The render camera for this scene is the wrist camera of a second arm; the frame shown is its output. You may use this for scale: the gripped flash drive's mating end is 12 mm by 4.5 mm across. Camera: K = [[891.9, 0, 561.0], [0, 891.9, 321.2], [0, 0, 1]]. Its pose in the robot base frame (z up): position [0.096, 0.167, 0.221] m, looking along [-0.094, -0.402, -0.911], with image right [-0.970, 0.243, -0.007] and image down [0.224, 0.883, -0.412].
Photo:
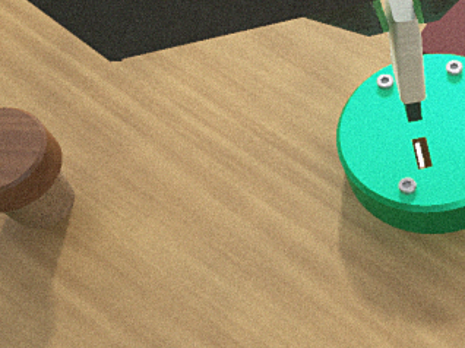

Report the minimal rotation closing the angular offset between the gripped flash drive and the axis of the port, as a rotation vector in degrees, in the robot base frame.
[3, 5, 0]
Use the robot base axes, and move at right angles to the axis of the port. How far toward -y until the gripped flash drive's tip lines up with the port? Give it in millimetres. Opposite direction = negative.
-4
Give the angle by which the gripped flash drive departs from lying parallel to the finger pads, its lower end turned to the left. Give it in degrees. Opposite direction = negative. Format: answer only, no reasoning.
7
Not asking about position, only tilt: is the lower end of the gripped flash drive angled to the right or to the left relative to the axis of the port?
left
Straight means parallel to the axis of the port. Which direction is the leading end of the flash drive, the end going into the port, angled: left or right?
left
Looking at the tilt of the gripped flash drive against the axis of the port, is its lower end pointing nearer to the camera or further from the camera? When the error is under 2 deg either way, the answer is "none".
further
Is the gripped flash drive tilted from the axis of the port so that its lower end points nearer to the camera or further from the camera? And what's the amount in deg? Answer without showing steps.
further, 4 deg
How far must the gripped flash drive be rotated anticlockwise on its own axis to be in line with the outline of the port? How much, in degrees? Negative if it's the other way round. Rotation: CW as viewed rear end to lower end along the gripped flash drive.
-1
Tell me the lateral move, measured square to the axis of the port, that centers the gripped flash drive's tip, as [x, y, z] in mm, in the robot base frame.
[0.3, 4.0, 0.0]
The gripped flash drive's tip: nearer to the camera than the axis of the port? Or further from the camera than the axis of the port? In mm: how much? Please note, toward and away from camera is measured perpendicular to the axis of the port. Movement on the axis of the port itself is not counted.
further, 4 mm
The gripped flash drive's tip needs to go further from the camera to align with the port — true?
no
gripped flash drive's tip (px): (411, 105)
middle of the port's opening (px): (422, 152)
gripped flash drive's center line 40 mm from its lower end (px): (402, 16)
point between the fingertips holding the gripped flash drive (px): (402, 21)
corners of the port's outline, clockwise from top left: (411, 139), (425, 136), (432, 166), (418, 169)
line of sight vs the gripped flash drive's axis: 36 deg
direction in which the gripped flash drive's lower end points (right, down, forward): [-0.09, 0.38, 0.92]
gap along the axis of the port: 19 mm
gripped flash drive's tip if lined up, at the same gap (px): (412, 116)
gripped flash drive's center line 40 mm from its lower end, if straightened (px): (387, 11)
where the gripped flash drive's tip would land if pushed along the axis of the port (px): (420, 142)
